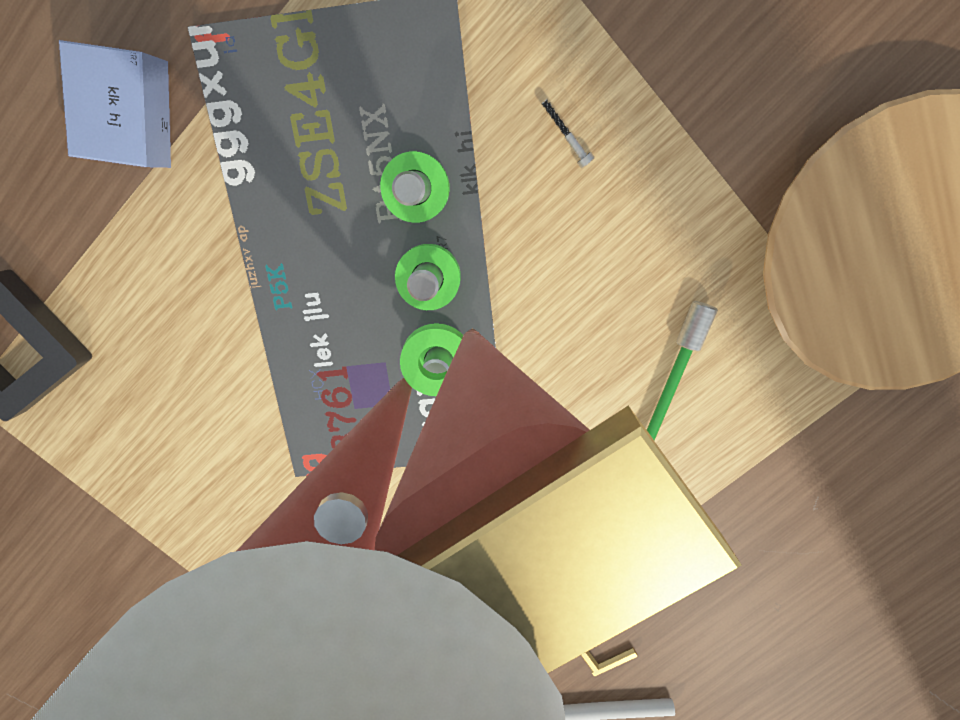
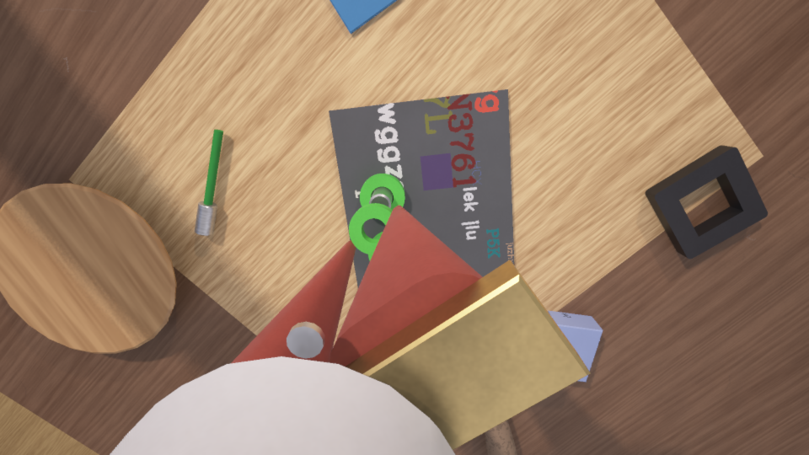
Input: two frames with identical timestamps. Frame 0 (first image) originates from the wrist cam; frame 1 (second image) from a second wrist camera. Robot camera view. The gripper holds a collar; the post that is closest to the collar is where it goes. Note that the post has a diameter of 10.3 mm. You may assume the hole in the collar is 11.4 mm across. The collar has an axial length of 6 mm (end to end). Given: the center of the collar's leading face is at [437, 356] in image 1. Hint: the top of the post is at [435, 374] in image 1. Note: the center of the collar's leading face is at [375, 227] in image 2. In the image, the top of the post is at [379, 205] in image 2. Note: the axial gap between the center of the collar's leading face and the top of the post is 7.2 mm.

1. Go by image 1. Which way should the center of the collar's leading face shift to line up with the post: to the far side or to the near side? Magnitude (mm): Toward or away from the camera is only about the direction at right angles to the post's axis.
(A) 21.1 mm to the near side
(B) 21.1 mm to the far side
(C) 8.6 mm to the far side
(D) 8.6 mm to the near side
C
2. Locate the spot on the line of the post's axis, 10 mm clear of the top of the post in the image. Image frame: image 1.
[432, 384]
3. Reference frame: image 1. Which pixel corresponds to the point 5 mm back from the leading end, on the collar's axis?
[436, 362]
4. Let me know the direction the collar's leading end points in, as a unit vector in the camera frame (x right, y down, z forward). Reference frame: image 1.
[-0.01, -0.35, 0.94]
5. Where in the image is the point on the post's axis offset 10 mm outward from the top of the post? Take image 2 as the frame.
[378, 210]
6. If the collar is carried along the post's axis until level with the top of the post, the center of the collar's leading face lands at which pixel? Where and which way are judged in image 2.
[377, 222]
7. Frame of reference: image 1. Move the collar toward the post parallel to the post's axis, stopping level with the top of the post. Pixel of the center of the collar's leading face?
[439, 350]
